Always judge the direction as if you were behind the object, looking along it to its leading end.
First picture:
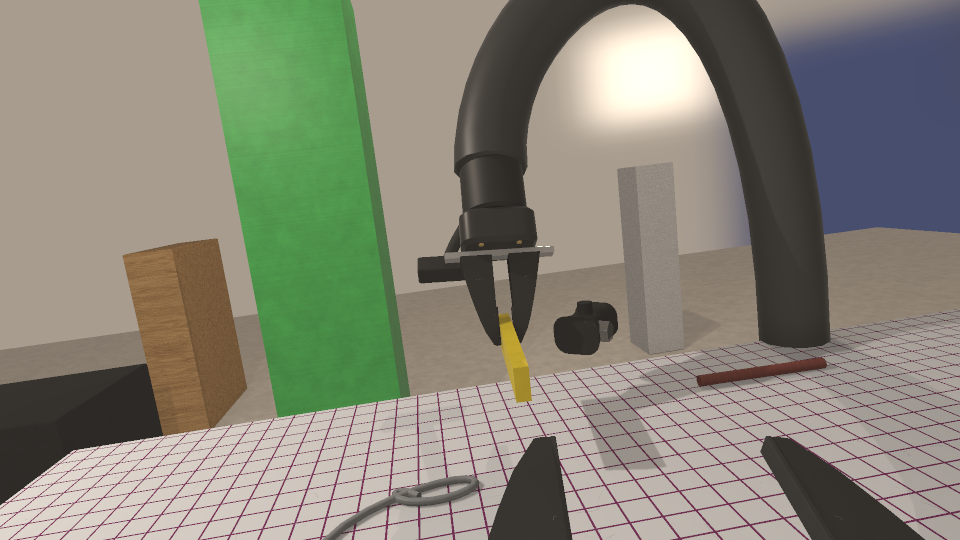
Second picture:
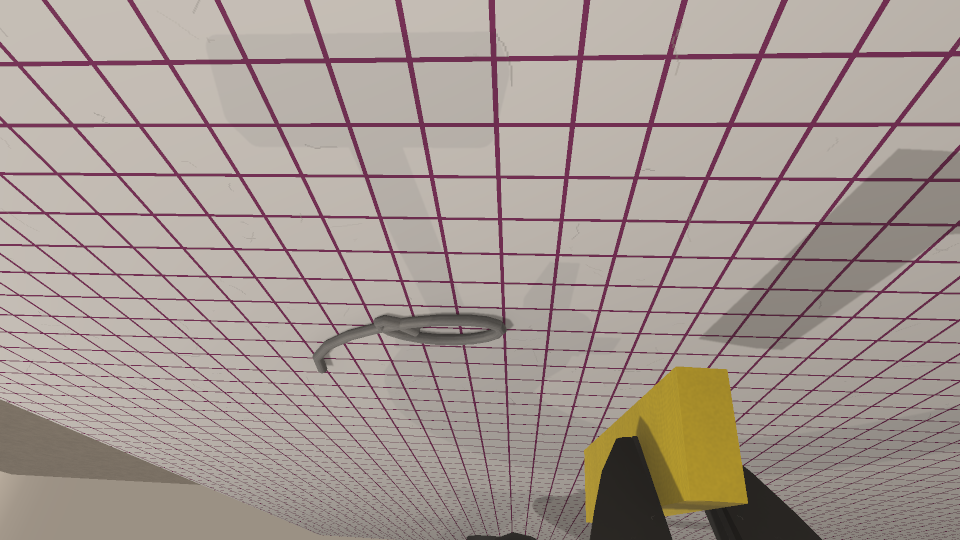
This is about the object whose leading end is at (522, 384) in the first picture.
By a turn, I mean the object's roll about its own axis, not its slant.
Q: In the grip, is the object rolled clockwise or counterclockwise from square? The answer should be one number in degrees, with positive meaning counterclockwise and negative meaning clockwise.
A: -4
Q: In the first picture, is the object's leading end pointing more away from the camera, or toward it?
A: Toward
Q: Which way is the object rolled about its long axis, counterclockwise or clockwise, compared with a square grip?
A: Clockwise
